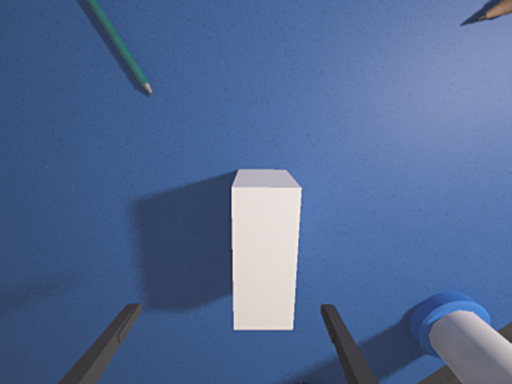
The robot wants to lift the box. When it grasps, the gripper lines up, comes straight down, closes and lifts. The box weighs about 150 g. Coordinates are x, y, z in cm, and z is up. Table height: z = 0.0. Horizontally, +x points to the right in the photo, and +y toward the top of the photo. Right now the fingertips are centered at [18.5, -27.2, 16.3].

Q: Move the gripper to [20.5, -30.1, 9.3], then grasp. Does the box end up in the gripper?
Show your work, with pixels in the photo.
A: Open fingertips: [212, 273] and [318, 273]
Their height above the table: 9.3 cm
Way in: clear.
Between the pads: nothing. They close 0.7 cm short of it.
Answer: No
